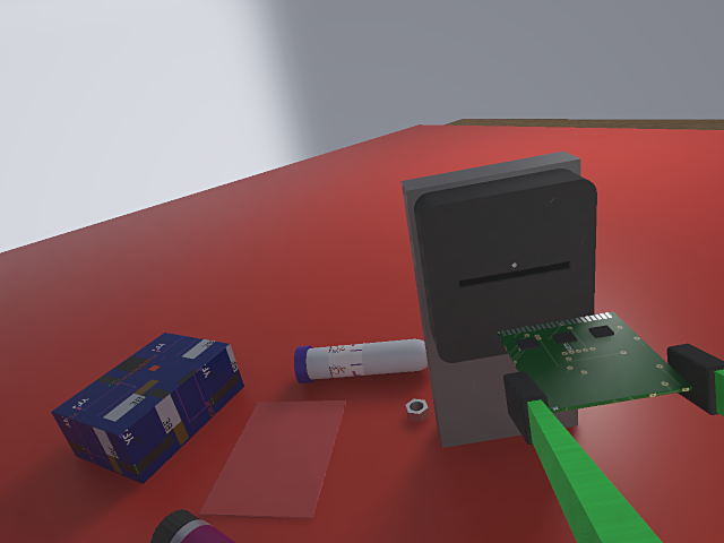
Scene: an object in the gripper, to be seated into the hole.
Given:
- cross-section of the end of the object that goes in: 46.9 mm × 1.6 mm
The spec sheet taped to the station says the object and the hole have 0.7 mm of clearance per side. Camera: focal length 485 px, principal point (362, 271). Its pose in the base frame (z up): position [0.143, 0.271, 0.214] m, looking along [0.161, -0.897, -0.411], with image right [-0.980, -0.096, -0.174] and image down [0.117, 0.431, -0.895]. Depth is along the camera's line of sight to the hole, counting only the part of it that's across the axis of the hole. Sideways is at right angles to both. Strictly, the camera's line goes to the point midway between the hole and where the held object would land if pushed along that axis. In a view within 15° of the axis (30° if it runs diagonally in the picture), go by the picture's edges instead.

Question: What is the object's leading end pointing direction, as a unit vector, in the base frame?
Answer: [0.14, -0.99, 0.00]
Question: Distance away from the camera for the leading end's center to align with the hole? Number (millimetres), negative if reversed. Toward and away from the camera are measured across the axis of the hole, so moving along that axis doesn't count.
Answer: -15.0
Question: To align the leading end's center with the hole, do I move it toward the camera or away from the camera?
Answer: toward
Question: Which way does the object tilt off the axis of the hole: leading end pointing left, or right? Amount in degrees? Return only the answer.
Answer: 0°
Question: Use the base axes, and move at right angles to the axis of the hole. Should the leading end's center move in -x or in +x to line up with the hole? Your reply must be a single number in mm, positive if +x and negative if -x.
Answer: 8.2
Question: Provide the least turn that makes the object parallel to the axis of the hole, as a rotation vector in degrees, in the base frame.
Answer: [0, 0, 0]
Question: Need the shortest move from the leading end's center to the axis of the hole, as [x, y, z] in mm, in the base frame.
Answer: [8.2, 1.1, 12.6]
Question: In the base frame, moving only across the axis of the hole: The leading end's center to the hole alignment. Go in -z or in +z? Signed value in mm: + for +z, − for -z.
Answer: 12.6
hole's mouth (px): (514, 274)
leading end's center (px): (554, 322)
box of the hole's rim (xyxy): [459, 262, 569, 287]
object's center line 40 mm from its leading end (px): (603, 384)
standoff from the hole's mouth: 23.3 mm
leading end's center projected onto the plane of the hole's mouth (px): (534, 296)
